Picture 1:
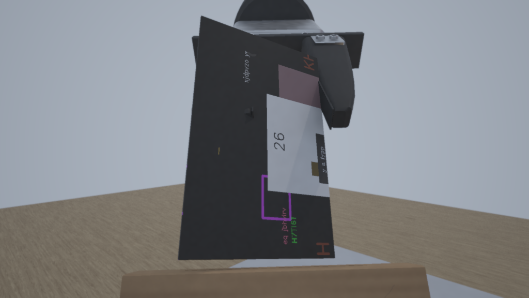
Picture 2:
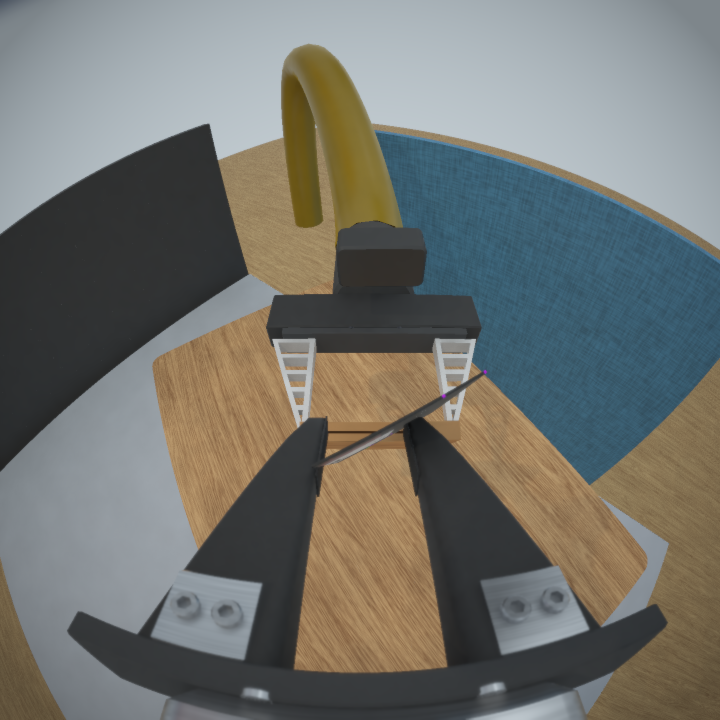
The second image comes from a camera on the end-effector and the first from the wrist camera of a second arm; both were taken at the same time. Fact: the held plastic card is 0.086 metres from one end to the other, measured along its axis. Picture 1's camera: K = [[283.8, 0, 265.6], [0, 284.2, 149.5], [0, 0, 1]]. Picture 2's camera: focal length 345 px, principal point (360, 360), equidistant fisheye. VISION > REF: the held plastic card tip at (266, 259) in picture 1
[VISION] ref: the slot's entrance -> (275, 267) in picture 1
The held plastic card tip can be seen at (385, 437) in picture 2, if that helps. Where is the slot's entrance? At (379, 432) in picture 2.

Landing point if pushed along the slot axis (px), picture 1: (266, 267)
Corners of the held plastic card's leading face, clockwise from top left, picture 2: (340, 460), (428, 412), (429, 414), (340, 461)
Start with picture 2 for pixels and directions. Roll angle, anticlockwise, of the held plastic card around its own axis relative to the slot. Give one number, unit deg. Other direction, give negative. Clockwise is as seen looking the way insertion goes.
28
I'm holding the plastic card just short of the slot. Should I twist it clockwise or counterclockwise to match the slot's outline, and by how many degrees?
Clockwise, 28 degrees.
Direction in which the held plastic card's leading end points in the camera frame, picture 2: [0.02, 0.28, 0.96]
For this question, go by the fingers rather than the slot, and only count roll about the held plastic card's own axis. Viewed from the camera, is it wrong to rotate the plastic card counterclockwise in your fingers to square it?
Yes
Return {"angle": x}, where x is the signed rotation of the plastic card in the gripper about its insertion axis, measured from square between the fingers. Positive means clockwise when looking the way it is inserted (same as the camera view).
{"angle": -28}
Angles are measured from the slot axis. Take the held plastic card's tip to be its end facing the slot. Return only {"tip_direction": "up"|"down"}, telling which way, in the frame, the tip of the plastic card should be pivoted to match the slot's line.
{"tip_direction": "down"}
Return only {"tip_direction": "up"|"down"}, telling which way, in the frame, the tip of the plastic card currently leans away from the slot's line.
{"tip_direction": "up"}
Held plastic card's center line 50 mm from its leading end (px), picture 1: (265, 115)
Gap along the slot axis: 2.3 mm
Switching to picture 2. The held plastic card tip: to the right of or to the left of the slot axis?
Right
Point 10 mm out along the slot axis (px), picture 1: (274, 233)
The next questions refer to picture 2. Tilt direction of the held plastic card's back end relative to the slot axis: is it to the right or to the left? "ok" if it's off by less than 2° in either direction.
ok
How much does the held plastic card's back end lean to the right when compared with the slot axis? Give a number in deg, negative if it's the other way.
-1
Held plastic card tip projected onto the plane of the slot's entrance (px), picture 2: (385, 437)
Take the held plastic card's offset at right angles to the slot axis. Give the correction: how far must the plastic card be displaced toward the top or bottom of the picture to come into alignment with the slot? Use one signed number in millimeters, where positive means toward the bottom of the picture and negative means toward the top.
-2.9 mm
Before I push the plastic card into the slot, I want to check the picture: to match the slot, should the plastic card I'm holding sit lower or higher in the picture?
higher
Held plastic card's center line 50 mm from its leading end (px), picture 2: (393, 429)
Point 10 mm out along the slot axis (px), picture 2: (380, 429)
